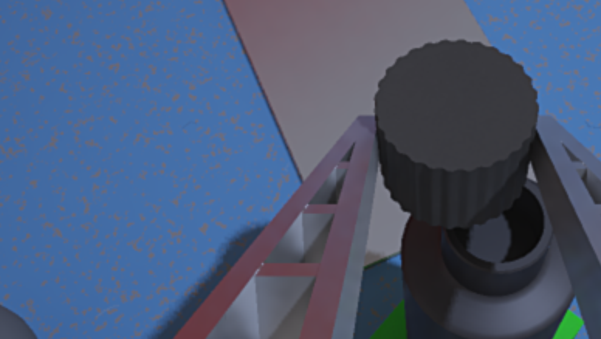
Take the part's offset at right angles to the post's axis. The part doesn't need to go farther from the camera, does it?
No, it doesn't.
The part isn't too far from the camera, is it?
Yes, it is.
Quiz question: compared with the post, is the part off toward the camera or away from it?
Away from it
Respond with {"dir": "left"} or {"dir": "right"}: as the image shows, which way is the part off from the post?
{"dir": "left"}
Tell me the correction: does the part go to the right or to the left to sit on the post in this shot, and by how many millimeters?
To the right, 10 millimeters
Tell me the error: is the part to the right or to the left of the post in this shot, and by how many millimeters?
To the left, 10 millimeters
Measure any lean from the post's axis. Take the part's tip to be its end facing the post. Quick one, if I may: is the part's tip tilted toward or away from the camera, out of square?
Toward
